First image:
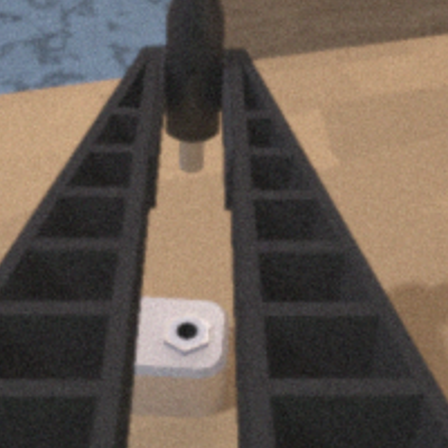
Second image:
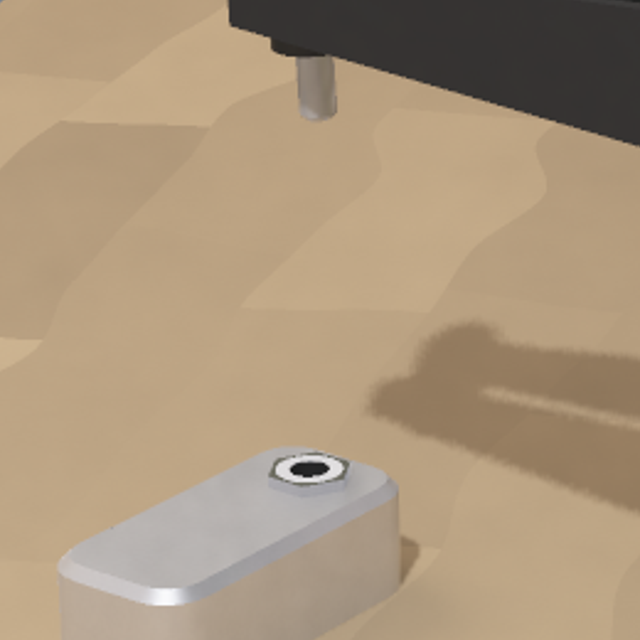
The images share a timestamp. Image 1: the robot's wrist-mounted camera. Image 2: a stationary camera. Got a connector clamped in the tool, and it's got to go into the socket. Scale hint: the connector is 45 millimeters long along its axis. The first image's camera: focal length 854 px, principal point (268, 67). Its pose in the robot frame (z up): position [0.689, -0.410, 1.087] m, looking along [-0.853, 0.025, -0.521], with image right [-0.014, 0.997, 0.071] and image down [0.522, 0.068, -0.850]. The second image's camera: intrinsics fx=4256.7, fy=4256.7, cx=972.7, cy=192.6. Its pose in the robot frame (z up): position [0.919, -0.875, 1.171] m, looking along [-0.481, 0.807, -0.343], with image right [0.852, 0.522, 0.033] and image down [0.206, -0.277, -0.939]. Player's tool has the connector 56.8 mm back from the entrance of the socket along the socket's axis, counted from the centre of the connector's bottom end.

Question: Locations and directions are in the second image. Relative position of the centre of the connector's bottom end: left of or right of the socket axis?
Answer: right
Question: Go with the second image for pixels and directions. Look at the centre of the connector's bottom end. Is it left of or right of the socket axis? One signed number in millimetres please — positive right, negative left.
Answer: 2.5
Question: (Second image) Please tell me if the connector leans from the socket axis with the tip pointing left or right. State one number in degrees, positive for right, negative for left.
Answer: 3
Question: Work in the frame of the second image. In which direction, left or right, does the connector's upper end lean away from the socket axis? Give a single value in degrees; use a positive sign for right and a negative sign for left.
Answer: -3
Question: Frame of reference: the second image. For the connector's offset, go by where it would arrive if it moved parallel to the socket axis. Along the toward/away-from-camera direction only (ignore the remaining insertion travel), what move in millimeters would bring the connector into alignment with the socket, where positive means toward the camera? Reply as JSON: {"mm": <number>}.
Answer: {"mm": -2.0}
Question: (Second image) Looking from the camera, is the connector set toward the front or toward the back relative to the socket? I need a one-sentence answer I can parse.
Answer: It is set toward the front.
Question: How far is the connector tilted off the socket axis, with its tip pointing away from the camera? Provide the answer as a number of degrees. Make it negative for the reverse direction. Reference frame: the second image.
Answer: -2
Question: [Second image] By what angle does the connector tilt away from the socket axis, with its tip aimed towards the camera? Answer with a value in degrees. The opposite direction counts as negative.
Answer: 2
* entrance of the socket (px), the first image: (187, 331)
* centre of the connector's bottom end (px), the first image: (191, 169)
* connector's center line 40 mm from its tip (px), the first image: (196, 6)
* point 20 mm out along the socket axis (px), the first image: (188, 276)
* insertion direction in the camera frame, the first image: [-0.07, 0.85, 0.52]
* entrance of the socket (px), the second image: (309, 469)
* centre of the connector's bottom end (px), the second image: (319, 117)
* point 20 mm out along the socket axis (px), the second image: (306, 346)
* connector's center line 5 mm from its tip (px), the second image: (316, 84)
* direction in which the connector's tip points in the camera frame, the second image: [0.02, 0.95, 0.32]
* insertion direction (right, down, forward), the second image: [-0.03, 0.94, 0.34]
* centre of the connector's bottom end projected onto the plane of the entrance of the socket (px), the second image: (326, 474)
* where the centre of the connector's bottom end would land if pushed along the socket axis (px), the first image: (186, 340)
